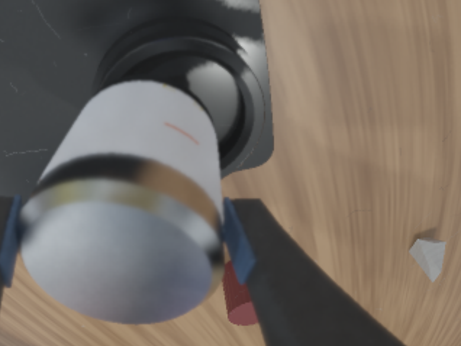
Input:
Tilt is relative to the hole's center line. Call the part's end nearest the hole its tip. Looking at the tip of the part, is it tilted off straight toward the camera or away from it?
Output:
Away
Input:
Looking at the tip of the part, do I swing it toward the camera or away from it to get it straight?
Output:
Toward
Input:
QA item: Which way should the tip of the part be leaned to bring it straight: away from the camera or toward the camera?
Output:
The tip should be leaned 2° toward the camera.
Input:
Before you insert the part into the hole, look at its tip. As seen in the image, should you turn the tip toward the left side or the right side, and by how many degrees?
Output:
The left side, 7 degrees
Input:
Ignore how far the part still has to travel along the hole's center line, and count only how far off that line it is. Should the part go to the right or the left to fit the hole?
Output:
It should go to the right.
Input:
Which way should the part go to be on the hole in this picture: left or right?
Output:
right
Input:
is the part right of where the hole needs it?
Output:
no
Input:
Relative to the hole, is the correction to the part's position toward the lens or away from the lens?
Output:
Away from the lens
